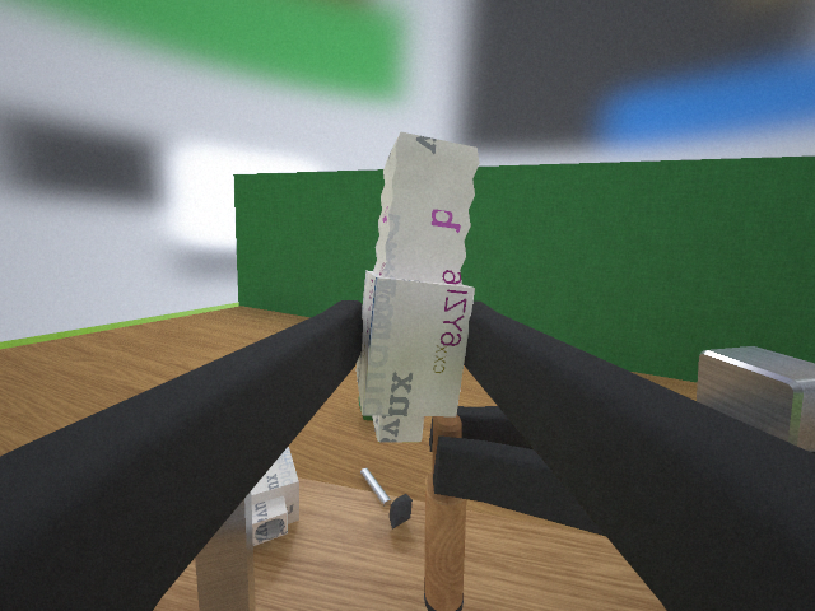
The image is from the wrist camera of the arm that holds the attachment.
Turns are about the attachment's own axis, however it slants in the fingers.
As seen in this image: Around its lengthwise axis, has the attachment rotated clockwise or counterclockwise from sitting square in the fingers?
counterclockwise
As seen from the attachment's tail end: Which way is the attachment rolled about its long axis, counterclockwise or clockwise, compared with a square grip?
counterclockwise
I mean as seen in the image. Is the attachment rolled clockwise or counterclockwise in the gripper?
counterclockwise
